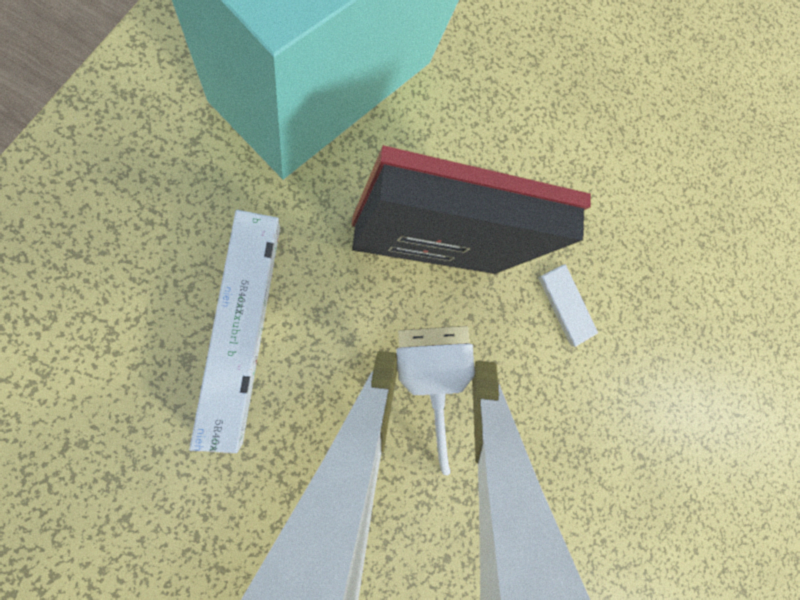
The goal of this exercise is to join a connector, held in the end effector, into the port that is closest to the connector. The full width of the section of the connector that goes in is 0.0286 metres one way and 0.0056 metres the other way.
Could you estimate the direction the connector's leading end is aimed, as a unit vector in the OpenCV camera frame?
[-0.06, -0.99, 0.10]
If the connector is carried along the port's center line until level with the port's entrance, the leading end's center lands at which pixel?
[439, 248]
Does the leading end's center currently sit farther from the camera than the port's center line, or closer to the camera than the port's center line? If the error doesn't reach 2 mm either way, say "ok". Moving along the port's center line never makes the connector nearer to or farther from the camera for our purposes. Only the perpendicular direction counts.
Farther
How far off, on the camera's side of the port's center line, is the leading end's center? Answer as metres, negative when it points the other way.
-0.0049
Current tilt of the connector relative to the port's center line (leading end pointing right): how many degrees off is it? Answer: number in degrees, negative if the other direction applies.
-9
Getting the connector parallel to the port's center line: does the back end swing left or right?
Left
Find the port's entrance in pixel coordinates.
[433, 244]
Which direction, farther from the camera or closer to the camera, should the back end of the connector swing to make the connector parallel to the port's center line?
Closer
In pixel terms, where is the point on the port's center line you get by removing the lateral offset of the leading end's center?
[426, 326]
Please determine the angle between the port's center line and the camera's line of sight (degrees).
73°
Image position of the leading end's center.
[432, 327]
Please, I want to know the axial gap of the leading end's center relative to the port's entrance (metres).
0.0342 m
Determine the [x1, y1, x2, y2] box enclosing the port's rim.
[398, 236, 468, 251]
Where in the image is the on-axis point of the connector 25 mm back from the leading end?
[437, 389]
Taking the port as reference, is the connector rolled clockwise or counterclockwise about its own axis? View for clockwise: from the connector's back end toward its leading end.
Counterclockwise
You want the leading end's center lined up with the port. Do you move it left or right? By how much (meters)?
Left, 0.0026 m
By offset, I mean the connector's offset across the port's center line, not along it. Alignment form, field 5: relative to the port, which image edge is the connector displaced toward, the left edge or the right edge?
Right edge
